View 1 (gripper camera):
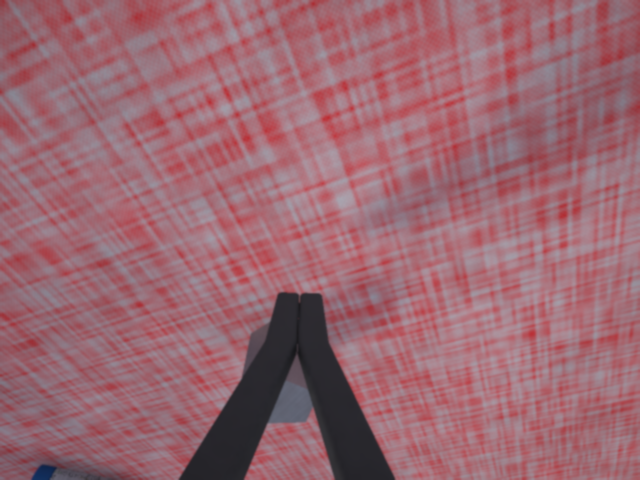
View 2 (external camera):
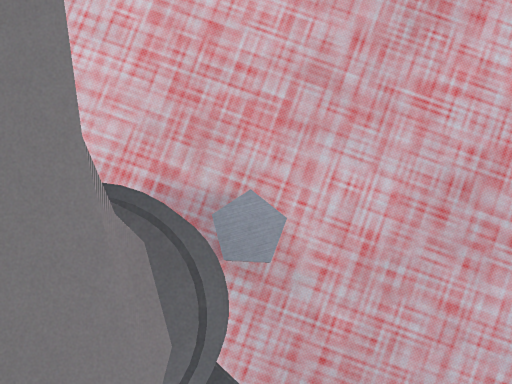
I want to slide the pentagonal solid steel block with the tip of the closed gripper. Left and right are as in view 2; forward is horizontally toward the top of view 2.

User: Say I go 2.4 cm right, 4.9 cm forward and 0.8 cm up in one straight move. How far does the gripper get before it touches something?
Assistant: About 3.9 cm
